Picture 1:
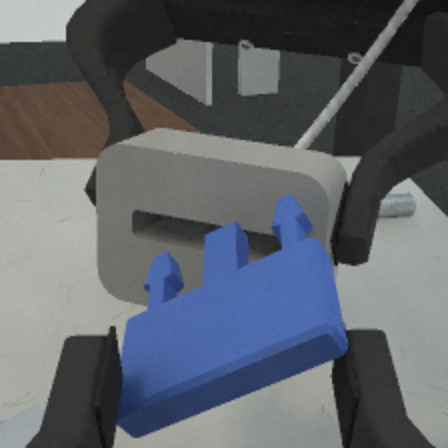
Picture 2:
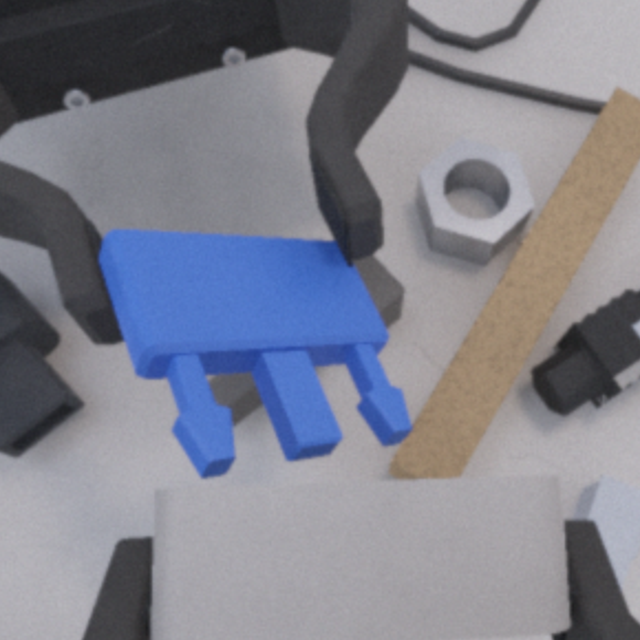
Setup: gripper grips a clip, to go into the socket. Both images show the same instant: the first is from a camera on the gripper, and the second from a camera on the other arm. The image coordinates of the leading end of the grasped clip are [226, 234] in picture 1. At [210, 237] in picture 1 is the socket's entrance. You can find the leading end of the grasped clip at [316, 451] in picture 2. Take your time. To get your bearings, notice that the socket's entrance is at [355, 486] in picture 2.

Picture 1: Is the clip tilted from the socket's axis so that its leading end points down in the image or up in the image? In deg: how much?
up, 18°

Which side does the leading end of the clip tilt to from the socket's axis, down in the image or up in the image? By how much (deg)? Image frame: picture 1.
up, 18°

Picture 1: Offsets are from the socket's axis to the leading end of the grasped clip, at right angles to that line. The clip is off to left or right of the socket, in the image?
Right

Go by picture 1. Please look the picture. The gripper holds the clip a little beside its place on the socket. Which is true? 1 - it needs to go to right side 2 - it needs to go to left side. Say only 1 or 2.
2

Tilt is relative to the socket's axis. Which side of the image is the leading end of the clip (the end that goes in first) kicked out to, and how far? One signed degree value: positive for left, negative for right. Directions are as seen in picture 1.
19°

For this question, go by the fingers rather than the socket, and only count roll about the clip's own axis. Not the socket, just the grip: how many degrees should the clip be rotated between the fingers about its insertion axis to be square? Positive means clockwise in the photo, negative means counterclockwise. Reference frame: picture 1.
30°

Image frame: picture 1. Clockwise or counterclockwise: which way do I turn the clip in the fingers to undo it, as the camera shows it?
clockwise

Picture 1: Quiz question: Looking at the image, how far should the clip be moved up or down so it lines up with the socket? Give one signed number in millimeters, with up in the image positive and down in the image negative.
-3.1 mm

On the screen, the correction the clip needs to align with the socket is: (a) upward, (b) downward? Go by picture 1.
(b) downward

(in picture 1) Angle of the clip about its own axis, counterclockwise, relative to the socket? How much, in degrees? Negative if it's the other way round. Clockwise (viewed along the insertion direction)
30

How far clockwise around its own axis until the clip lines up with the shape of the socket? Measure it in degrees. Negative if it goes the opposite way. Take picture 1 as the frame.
30
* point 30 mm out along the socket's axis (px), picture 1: [144, 295]
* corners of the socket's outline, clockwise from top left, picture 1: [132, 209], [296, 239], [293, 268], [132, 236]
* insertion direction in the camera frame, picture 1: [0.27, -0.30, 0.92]
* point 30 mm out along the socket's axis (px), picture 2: [351, 292]
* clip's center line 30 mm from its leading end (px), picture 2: [249, 291]
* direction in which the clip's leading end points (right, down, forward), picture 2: [0.42, 0.83, -0.37]
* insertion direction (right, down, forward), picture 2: [0.04, 0.99, -0.16]
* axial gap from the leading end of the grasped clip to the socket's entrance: 5.0 mm
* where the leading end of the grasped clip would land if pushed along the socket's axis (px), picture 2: [316, 486]
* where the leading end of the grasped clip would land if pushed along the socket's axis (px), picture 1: [235, 226]

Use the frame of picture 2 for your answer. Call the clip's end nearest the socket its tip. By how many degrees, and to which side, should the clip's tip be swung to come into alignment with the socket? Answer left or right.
20 degrees, left

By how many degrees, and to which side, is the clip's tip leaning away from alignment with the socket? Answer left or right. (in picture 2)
20 degrees, right
